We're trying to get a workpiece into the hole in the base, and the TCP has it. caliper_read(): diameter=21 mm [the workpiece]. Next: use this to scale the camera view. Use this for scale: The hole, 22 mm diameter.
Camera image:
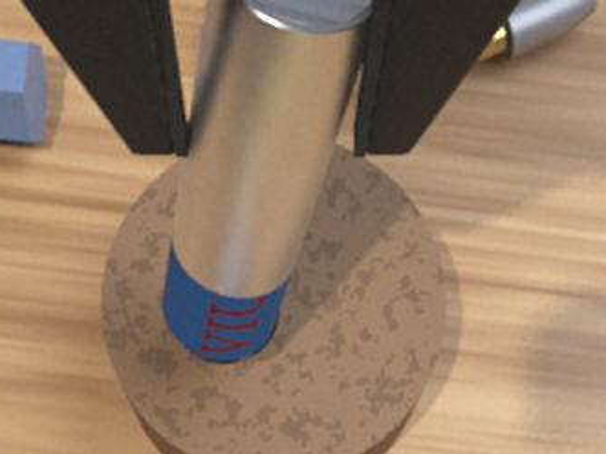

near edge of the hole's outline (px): (231, 364)
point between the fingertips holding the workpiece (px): (270, 143)
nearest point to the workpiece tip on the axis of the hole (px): (220, 280)
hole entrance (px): (224, 309)
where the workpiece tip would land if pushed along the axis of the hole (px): (222, 337)
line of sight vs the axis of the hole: 21°
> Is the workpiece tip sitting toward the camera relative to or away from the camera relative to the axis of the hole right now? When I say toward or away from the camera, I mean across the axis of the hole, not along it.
toward
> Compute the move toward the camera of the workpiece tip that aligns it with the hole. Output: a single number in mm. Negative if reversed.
-5.5
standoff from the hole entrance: 14.1 mm
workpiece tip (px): (219, 310)
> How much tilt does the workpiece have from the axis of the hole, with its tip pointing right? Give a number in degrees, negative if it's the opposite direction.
-13
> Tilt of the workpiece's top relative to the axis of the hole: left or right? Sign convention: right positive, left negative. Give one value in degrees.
+13
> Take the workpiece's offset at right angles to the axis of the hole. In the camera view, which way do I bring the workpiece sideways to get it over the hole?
To the right
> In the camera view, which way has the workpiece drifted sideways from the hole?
To the left
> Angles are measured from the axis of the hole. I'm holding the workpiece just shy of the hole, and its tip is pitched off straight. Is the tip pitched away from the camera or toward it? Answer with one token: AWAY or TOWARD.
TOWARD
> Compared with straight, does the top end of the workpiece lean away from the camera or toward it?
away
